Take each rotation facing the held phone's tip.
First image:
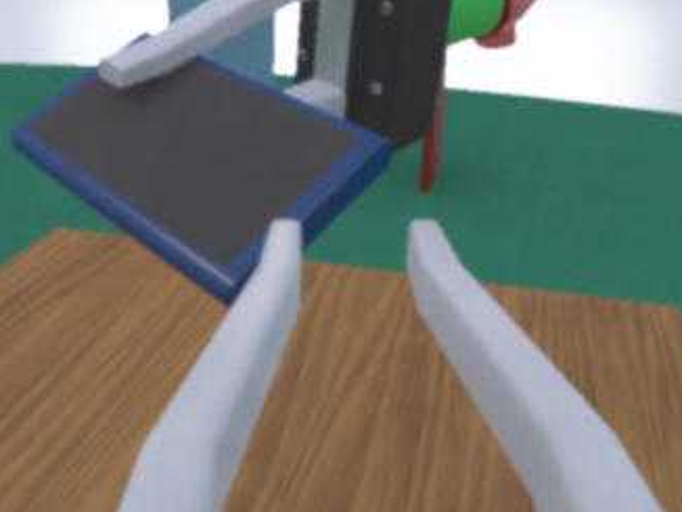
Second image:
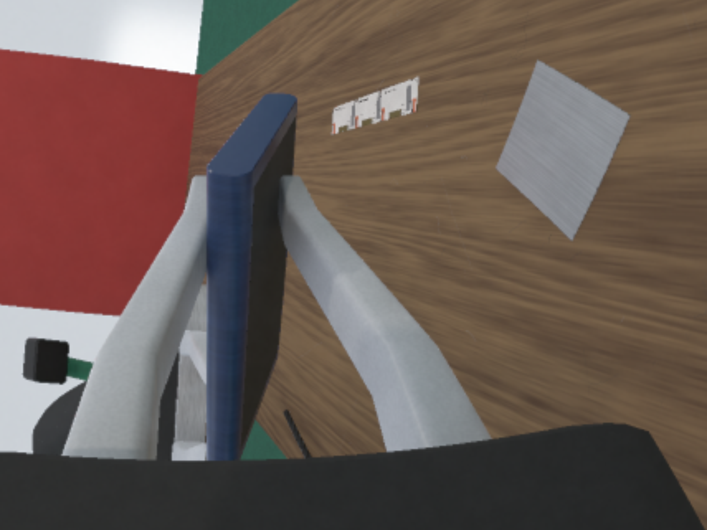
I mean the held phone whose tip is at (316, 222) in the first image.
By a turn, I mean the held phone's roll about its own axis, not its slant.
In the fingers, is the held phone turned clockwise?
No
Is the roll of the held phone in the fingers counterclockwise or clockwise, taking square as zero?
Counterclockwise
